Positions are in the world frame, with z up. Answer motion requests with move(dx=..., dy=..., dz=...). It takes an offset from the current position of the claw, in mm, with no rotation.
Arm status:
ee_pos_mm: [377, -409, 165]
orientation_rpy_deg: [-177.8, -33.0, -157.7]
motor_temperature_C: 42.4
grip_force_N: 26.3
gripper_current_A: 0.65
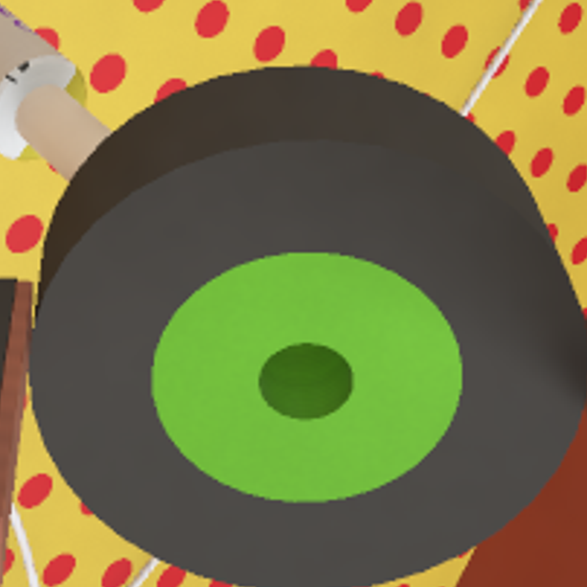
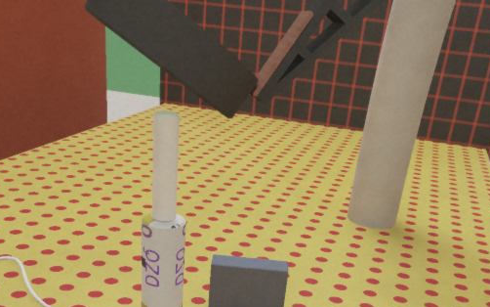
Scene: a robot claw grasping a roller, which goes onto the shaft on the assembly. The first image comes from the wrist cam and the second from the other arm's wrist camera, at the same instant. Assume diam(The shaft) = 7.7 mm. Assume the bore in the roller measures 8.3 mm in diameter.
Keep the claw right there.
move(dx=0, dy=0, dz=0)
